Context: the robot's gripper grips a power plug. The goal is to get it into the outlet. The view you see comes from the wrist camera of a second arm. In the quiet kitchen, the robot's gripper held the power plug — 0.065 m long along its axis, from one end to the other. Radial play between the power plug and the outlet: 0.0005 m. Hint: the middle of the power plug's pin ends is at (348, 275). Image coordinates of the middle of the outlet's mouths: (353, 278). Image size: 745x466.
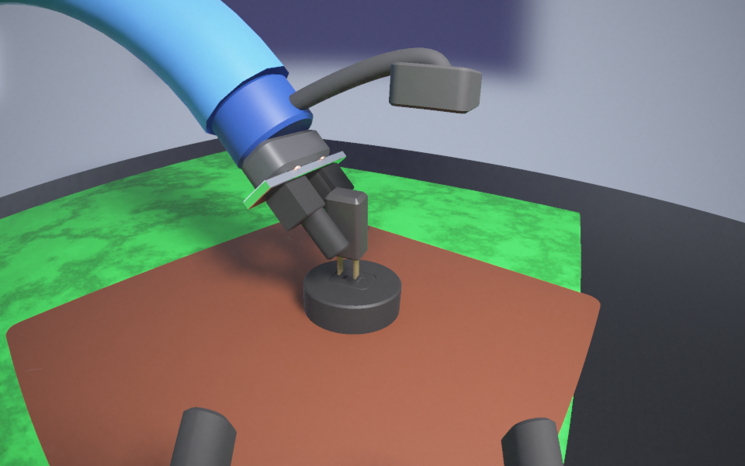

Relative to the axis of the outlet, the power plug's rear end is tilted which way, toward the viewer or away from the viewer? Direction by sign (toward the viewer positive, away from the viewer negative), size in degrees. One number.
7

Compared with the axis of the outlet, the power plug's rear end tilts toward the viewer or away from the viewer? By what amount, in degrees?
Toward, 7°

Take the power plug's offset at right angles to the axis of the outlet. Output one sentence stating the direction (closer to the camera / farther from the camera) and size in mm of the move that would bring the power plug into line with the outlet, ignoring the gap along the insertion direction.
Move it 7.9 mm farther from the camera.

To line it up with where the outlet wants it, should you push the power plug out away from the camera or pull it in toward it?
Push out

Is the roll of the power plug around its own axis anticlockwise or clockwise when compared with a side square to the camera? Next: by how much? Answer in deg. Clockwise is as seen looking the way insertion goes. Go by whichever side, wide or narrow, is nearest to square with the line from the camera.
Clockwise, 26°

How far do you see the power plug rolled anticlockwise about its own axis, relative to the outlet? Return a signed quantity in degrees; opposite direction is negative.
0

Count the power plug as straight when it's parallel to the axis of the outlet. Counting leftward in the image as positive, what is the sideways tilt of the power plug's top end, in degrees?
2°
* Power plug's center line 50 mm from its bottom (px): (346, 213)
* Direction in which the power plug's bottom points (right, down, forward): [-0.01, 0.87, 0.49]
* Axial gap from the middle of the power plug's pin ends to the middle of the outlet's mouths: 6.9 mm
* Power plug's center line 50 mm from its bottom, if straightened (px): (350, 210)
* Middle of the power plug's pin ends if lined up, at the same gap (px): (353, 270)
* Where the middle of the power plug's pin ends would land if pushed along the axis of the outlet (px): (348, 283)
